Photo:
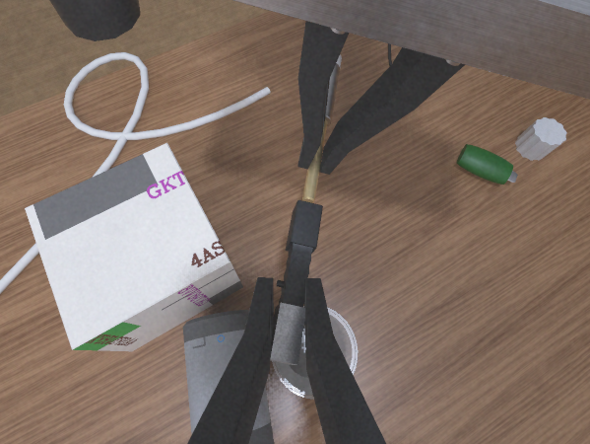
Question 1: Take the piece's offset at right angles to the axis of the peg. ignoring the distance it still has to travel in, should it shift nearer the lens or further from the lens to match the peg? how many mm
further from the lens, 36 mm
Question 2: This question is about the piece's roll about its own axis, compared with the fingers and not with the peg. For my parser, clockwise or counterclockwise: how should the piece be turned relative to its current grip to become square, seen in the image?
counterclockwise
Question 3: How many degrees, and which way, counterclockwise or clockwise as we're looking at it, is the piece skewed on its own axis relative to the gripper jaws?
10 degrees clockwise
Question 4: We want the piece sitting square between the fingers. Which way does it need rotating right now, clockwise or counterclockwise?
It needs rotating counterclockwise, by 10°.
